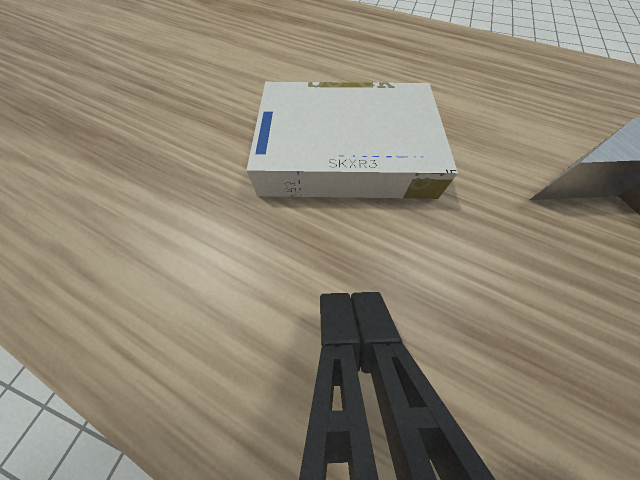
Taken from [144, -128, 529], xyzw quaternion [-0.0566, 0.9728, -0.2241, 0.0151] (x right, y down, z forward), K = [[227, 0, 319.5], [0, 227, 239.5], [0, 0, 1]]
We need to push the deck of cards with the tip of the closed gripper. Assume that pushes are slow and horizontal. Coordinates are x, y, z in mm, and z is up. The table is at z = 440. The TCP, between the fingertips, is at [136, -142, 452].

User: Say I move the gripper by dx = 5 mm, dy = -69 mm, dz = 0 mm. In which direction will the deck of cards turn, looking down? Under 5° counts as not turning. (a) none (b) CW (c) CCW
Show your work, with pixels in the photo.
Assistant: The push goes from [349, 306] to [348, 153].
In the photo, it goes mostly up.
The center of mass is at [347, 137]. Projected to the push's height, it's at [347, 131].
The push's line passes through the center of mass.
Pushing up, through the center of mass, slides it with almost no turn.
Answer: a

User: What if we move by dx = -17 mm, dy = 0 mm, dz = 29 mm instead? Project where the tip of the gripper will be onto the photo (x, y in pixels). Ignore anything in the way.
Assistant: [445, 292]

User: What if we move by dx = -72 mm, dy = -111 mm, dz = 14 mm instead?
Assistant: [520, 79]

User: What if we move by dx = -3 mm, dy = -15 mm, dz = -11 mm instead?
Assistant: [355, 273]

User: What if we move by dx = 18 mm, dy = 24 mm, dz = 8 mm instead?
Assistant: [277, 389]

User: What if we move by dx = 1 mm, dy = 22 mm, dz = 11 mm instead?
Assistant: [347, 391]

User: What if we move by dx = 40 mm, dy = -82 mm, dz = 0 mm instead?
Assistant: [278, 128]
